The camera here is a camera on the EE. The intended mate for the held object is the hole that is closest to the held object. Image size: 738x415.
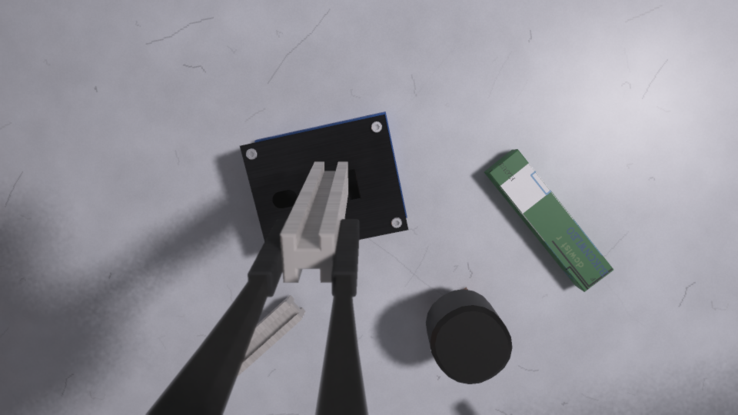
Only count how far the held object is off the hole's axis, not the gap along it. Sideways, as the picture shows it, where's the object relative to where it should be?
Too far left
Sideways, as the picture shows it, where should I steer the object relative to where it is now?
Further right
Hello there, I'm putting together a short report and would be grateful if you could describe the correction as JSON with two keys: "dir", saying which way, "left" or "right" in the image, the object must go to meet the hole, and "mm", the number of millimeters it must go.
{"dir": "right", "mm": 2.1}
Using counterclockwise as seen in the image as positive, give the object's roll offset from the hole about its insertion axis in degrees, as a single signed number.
-12.2
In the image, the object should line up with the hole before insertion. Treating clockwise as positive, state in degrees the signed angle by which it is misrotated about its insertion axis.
+12.2°
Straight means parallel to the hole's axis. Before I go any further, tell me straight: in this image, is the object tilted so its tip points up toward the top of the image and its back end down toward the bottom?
Yes
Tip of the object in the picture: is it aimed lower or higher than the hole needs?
higher
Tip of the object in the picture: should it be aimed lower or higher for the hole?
lower
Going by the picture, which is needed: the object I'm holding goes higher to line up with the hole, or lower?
lower
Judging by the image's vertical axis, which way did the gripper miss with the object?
Up
